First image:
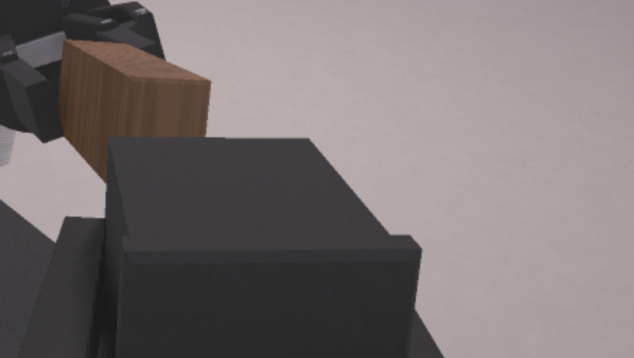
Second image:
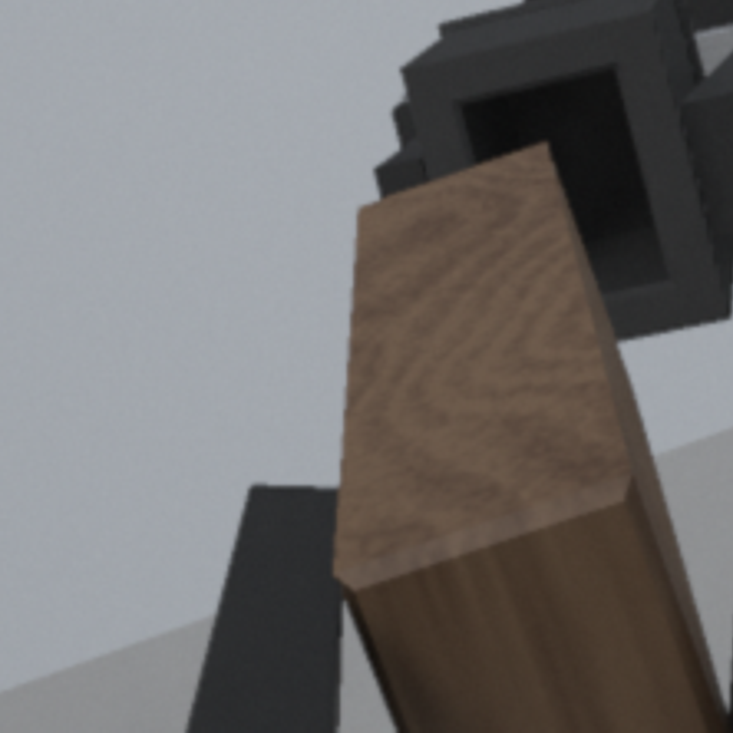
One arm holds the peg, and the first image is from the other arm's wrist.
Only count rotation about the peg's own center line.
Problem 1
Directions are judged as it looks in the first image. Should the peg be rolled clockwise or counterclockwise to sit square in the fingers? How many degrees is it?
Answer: counterclockwise, 21.8°

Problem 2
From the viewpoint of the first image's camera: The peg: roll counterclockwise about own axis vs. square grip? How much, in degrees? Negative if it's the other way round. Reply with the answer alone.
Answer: -21.8
